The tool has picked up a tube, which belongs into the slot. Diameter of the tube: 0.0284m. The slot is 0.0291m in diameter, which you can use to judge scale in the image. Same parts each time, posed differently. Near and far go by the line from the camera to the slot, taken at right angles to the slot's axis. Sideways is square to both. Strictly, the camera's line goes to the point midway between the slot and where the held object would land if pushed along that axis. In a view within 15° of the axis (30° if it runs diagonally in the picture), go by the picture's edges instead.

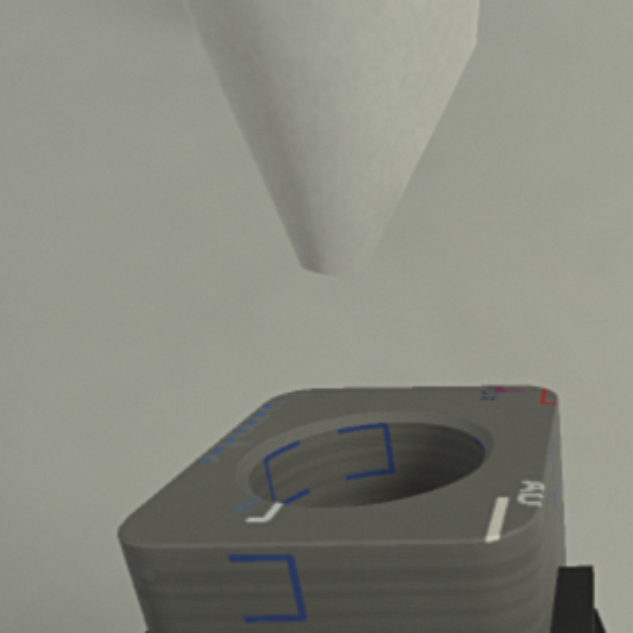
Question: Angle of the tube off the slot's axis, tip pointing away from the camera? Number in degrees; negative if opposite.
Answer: 7
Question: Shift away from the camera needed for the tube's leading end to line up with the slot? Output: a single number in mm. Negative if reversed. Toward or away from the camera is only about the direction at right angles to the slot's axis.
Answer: -2.0
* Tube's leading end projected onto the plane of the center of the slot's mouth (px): (361, 447)
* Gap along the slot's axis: 22.9 mm

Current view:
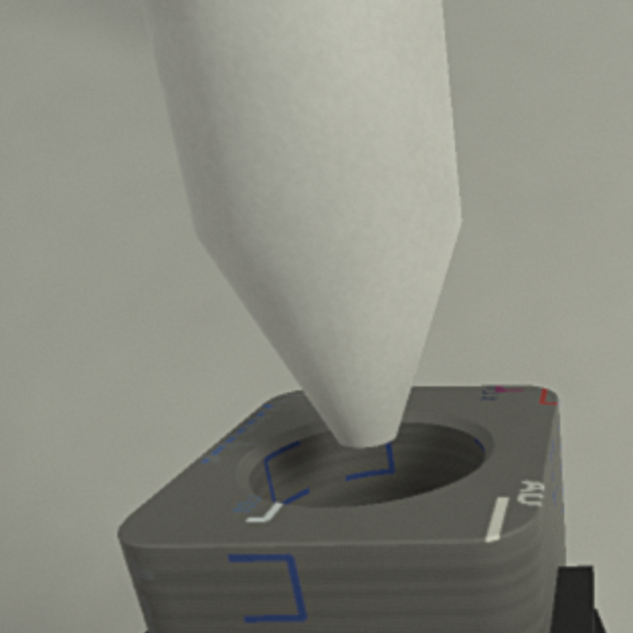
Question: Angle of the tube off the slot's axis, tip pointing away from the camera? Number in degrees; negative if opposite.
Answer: 0
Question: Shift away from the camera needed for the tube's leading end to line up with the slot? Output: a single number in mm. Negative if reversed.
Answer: 0.0
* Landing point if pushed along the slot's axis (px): (370, 452)
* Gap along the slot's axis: 2.1 mm

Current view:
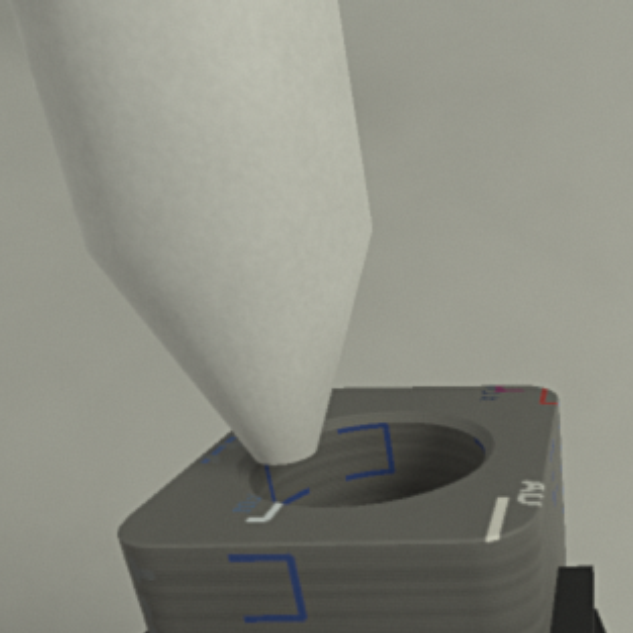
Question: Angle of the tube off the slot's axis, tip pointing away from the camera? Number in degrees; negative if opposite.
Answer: 0
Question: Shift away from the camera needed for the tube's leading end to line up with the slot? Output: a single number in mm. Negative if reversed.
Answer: 0.1
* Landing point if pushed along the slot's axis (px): (288, 464)
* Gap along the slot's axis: 1.5 mm

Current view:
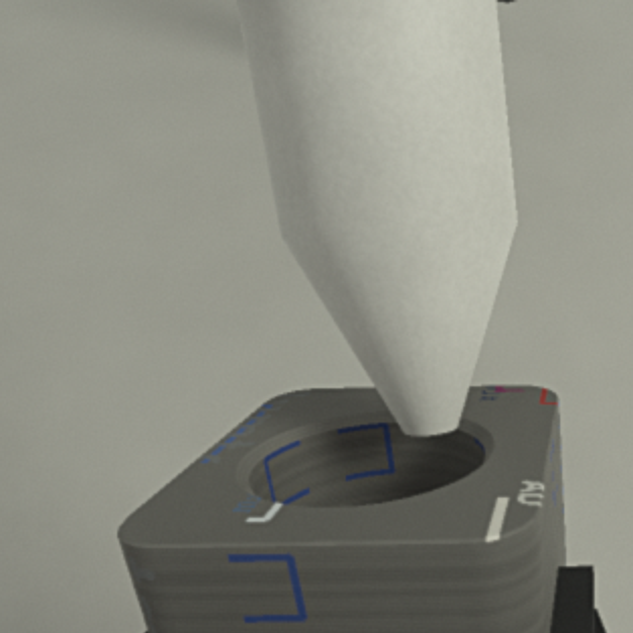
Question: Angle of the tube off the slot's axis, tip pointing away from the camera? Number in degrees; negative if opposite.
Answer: -7
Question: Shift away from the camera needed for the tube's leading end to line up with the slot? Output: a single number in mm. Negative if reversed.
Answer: -4.0
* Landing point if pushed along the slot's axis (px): (431, 434)
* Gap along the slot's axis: 0.8 mm

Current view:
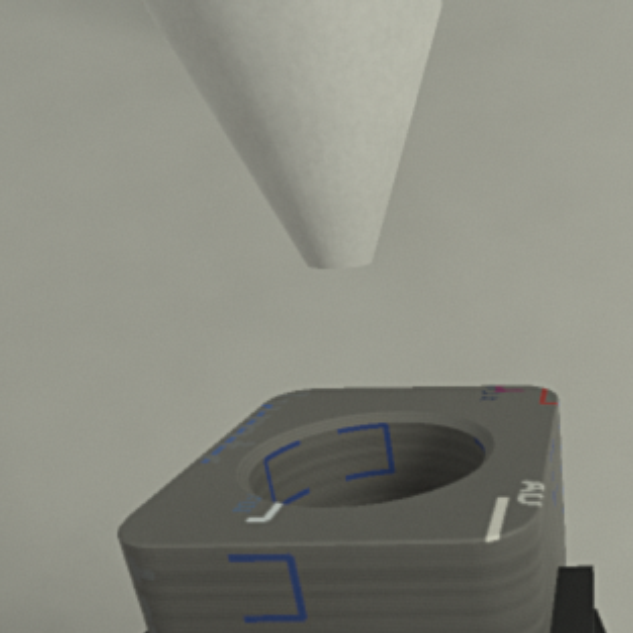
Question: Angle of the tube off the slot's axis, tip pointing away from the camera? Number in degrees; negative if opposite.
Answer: 0
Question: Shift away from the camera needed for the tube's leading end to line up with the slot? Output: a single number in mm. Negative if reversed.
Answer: 0.0
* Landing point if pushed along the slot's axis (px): (369, 452)
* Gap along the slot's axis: 23.5 mm

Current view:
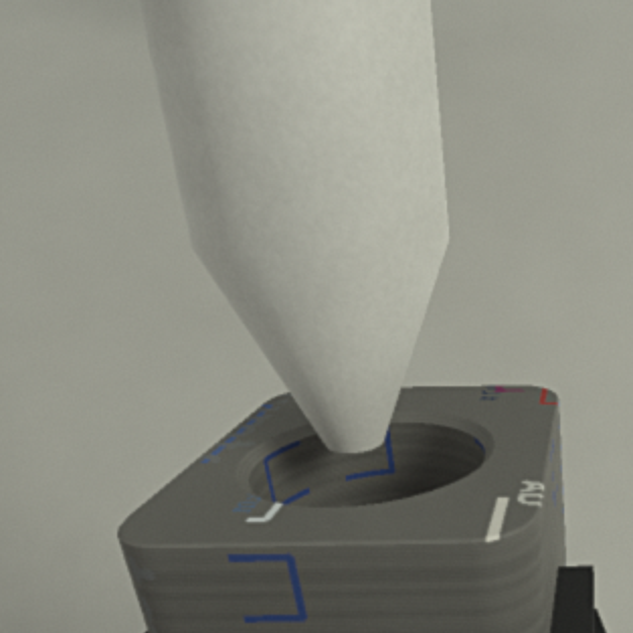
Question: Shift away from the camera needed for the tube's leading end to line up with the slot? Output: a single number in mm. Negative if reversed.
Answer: -3.5
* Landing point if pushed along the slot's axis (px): (355, 444)
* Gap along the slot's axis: 0.2 mm
